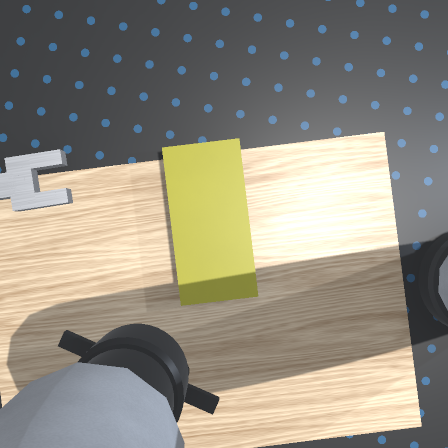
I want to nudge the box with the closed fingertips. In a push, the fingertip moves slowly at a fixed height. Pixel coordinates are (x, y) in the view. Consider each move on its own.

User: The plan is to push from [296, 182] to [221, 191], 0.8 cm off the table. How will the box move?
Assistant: It slides, and turns counterclockwise by about 20° (seen from above).

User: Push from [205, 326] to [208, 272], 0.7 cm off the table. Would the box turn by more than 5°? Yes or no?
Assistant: No

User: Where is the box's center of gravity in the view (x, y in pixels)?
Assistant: [210, 222]
